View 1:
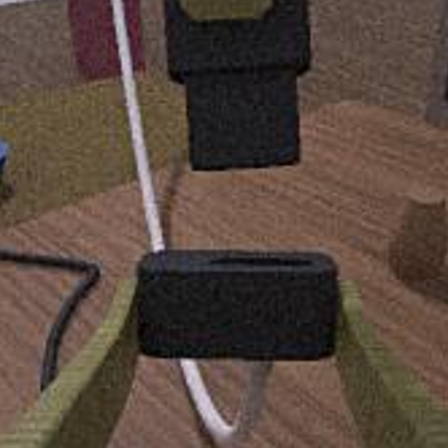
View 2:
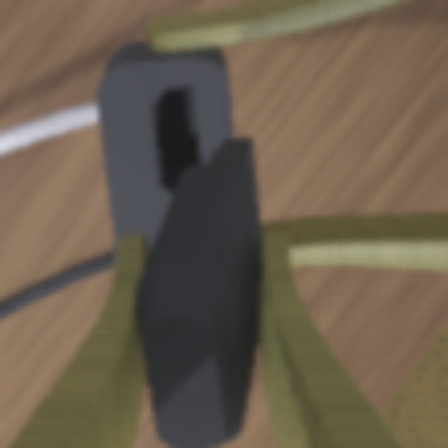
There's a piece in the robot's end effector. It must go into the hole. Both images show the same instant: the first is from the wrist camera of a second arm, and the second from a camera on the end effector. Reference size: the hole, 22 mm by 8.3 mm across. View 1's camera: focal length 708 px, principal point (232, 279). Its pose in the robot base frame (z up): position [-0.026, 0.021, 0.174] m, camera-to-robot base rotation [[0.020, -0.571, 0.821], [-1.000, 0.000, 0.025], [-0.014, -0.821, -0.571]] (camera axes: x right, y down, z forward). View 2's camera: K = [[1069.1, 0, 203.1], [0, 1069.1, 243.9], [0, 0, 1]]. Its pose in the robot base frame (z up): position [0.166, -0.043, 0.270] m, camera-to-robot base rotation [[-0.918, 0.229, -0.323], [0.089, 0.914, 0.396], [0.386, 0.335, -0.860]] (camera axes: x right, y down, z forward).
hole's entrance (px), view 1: (260, 261)
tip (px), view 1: (245, 167)
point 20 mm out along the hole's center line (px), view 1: (262, 167)
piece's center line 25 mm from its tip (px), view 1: (237, 36)
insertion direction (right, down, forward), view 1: [-0.01, 0.98, 0.21]
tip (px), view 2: (236, 195)
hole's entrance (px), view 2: (177, 144)
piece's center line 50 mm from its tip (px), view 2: (191, 357)
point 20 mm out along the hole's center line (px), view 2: (174, 180)
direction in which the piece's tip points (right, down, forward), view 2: [0.14, -0.46, 0.88]
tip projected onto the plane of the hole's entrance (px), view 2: (233, 157)
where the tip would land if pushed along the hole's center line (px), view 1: (244, 271)
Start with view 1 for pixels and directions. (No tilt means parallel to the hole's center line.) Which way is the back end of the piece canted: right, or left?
It's canted left.
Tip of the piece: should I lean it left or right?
Left.
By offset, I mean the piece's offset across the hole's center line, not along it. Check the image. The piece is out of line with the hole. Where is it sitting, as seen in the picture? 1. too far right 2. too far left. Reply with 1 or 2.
2
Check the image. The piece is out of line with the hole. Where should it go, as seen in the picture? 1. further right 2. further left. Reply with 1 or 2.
1
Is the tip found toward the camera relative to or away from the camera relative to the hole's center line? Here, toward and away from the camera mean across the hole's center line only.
toward
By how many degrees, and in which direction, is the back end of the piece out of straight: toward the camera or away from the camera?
9°, away from the camera
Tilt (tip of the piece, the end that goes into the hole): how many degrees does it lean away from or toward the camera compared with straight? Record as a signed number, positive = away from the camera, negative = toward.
-9°
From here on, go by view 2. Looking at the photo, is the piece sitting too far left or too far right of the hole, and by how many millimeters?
Too far right, 11 mm
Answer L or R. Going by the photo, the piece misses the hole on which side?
R
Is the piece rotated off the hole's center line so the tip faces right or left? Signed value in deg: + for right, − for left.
8
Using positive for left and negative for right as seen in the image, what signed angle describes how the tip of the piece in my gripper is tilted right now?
-8°
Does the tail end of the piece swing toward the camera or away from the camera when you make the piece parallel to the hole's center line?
toward
